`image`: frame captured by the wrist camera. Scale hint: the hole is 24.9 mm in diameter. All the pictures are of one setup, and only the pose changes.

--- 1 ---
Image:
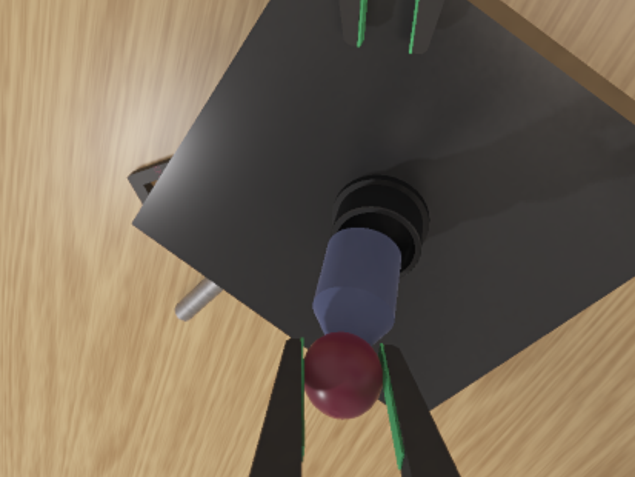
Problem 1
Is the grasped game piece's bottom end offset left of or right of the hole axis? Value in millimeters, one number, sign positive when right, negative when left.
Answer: -3
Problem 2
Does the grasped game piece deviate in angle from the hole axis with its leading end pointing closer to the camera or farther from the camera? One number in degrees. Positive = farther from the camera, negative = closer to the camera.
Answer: -11
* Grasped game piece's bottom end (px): [363, 252]
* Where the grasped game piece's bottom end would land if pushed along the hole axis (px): [364, 248]

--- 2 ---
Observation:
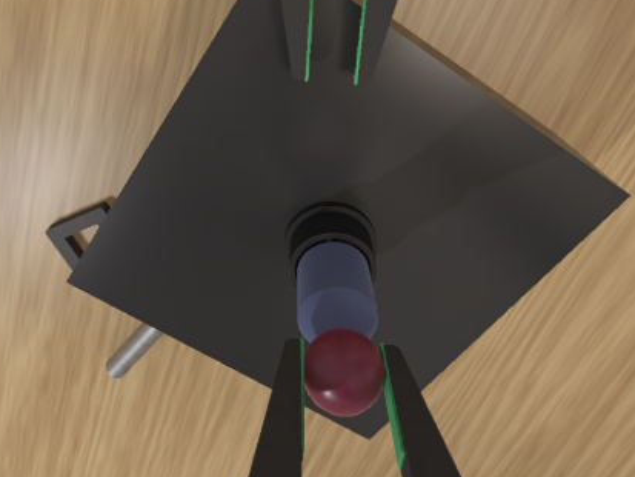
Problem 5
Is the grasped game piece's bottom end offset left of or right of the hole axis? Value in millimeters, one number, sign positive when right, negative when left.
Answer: 0
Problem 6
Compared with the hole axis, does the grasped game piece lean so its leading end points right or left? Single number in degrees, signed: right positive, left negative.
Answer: 0
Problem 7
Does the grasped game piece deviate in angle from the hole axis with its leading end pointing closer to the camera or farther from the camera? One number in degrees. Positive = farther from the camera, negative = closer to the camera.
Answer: 0
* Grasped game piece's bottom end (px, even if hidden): [332, 271]
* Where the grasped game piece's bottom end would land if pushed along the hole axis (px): [332, 271]

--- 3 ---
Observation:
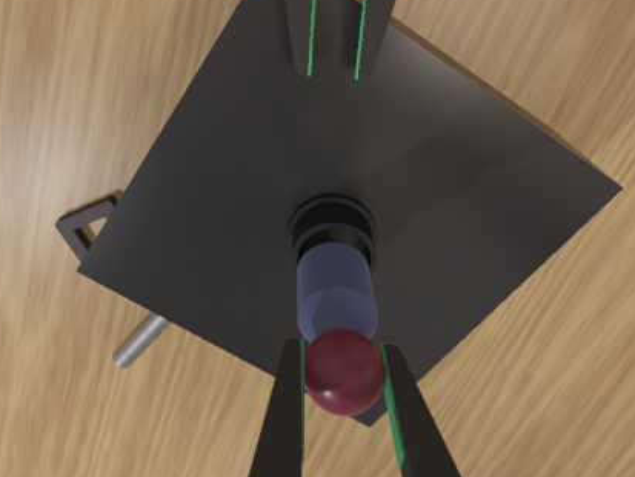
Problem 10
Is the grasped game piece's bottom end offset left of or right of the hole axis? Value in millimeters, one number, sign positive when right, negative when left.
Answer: -1
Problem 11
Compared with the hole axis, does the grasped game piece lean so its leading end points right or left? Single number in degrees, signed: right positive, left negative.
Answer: 0
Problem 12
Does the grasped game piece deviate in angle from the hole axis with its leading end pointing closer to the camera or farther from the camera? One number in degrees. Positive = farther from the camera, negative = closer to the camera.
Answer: 0
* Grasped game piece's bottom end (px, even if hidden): [332, 271]
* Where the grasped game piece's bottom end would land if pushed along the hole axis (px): [331, 259]

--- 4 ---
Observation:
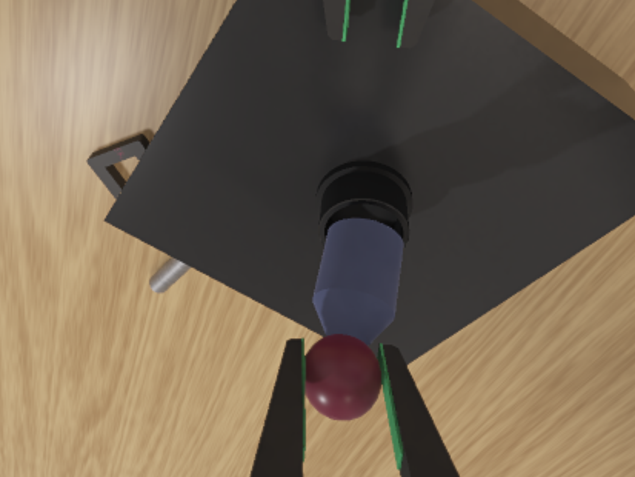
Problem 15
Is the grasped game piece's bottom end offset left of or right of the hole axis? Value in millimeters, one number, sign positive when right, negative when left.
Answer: 1
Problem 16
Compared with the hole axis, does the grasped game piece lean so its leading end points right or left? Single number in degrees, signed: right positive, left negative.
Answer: 8
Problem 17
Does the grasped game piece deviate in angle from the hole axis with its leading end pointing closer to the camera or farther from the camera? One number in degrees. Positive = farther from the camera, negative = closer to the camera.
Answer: -15
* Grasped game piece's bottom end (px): [365, 238]
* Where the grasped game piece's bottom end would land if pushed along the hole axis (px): [365, 226]

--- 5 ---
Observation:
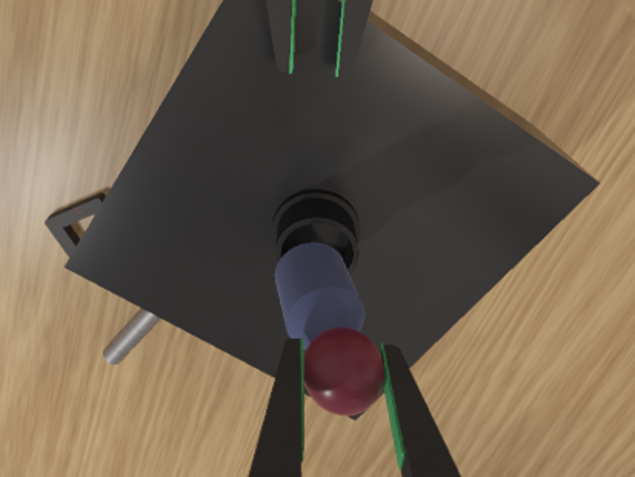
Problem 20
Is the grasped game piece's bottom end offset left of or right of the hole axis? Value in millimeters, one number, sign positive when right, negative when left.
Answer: -3
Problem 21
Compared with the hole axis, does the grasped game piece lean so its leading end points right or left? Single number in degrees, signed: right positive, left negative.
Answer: -10
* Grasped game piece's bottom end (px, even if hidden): [309, 272]
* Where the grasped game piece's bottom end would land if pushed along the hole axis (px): [309, 253]

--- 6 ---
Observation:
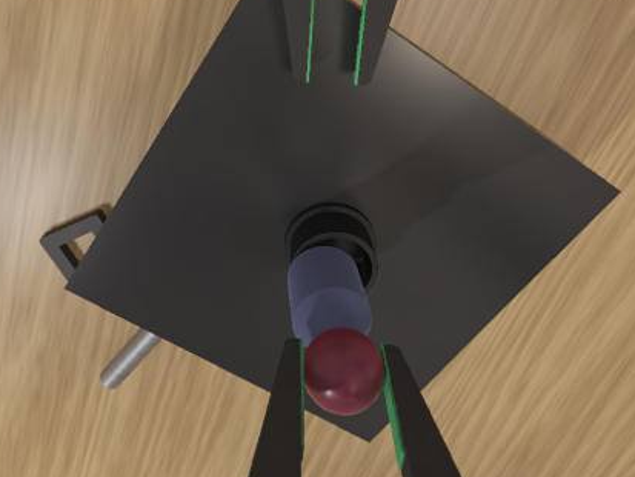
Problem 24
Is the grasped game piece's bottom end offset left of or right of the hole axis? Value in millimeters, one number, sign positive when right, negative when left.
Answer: -4
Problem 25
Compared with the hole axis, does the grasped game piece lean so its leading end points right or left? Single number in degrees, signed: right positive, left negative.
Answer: -3
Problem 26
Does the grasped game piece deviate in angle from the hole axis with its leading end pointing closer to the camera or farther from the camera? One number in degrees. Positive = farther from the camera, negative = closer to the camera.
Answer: 1
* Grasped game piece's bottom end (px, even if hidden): [322, 276]
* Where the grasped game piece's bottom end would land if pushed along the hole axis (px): [322, 273]

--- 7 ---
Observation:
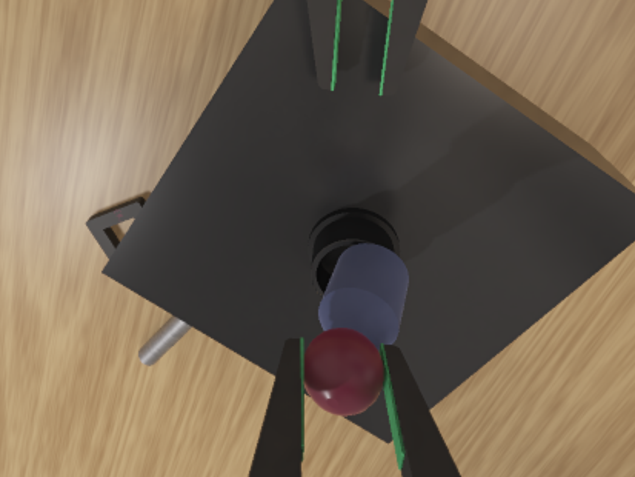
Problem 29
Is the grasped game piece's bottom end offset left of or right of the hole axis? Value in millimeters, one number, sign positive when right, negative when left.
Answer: 6
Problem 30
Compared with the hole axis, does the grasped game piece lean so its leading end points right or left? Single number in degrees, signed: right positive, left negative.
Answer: 12
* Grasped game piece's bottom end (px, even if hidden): [372, 273]
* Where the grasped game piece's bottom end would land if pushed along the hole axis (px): [371, 266]
